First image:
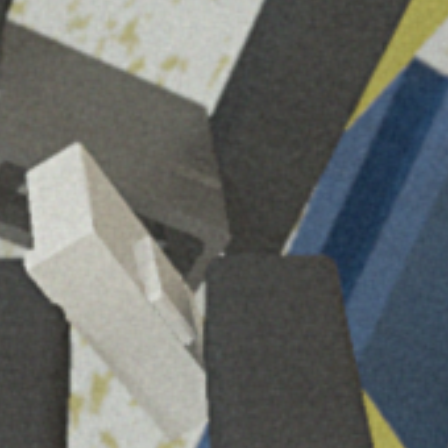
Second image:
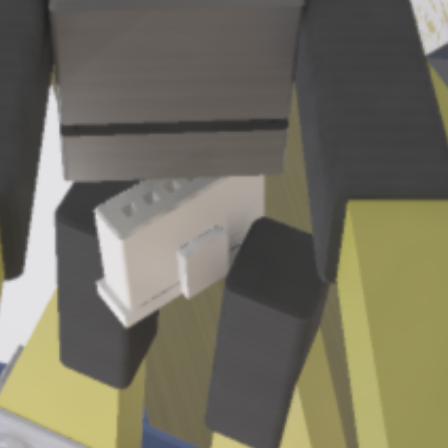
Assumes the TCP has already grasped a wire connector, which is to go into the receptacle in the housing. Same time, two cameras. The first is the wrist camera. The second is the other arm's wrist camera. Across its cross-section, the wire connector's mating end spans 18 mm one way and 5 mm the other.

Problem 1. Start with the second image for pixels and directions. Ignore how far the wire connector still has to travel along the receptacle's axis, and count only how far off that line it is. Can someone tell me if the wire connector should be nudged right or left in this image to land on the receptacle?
It should be nudged left.
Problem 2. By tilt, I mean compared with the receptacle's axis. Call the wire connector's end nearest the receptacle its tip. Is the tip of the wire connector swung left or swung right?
It's swung left.
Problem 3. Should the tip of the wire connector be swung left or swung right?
It should be swung right.
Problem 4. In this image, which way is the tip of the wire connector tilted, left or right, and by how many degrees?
Left, 4 degrees
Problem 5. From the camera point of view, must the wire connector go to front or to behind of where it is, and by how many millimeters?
To behind, 1.7 mm
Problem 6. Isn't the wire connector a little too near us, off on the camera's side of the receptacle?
Yes
